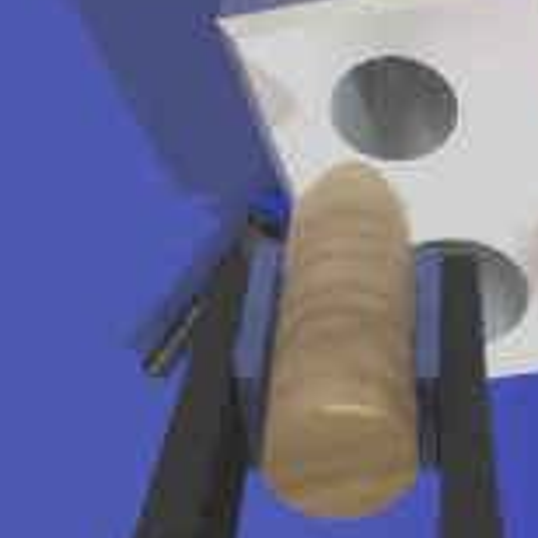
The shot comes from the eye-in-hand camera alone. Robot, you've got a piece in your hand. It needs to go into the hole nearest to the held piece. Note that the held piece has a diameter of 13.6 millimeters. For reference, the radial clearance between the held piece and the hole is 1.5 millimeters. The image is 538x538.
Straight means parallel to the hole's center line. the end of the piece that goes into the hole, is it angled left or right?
left
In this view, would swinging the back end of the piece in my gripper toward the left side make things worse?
No
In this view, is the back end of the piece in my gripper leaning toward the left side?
No
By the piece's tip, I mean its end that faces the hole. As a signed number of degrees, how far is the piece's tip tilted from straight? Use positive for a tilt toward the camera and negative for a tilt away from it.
-9°
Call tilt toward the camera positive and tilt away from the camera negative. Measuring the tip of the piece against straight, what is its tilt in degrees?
-9°
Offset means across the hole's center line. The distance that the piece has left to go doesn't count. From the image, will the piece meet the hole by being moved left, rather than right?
No
